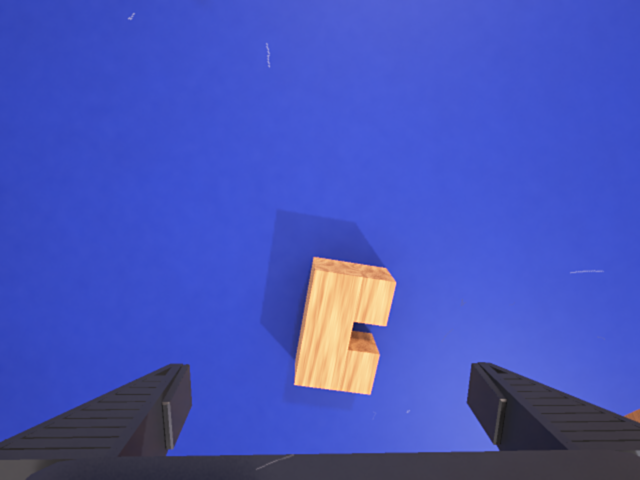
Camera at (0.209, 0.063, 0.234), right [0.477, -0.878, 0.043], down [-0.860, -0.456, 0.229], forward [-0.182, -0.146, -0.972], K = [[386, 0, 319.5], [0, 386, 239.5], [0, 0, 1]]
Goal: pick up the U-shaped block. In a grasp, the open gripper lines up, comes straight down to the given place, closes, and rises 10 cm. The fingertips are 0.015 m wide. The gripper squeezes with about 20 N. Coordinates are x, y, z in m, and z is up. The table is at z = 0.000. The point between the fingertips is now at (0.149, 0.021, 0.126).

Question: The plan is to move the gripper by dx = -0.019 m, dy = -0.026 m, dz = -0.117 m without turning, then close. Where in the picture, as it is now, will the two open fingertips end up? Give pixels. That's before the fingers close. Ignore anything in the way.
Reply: (269, 314) and (408, 315)

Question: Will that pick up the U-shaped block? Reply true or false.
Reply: true

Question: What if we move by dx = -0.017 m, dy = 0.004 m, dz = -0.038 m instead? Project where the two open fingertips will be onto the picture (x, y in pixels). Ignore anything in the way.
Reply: (190, 359) and (401, 358)

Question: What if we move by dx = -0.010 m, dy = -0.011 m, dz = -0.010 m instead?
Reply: (215, 403) and (465, 401)

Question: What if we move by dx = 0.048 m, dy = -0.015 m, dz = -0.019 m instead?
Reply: (305, 257) and (554, 259)
